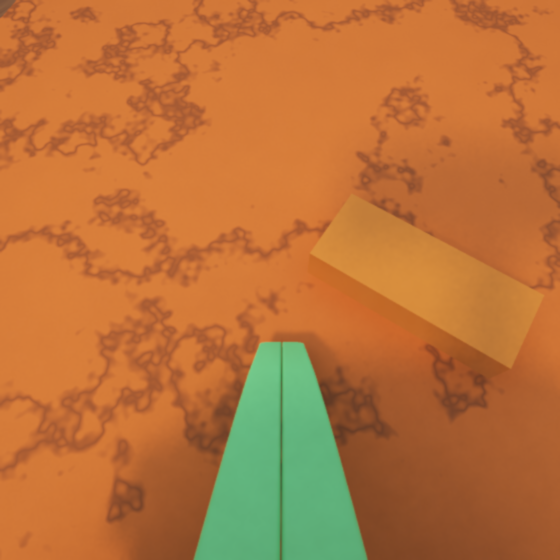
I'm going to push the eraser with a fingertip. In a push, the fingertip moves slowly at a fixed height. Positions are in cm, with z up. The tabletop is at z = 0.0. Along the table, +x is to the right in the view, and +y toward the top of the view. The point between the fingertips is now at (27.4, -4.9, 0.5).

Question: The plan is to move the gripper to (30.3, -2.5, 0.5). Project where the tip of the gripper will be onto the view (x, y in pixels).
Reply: (390, 264)

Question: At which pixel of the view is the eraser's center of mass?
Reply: (417, 282)

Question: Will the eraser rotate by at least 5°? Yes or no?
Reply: Yes
